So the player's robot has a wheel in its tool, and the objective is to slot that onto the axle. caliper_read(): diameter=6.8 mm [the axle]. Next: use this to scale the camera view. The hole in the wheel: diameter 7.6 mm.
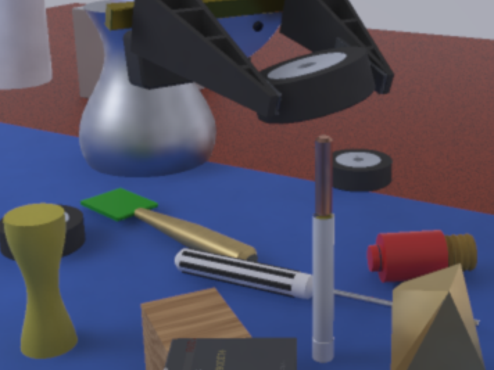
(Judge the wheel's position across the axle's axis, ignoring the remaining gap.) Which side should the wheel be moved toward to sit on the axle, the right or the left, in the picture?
right
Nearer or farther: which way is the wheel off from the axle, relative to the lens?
Nearer
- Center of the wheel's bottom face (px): [316, 103]
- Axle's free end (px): [323, 136]
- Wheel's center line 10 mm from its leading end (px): [310, 78]
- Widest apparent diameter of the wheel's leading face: 121 px
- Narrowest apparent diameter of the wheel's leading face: 29 px
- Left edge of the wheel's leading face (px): [258, 117]
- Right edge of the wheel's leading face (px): [375, 88]
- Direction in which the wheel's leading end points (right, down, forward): [0.25, 0.92, 0.28]
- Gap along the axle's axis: 15 mm
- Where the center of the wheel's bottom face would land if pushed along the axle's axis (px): [316, 140]
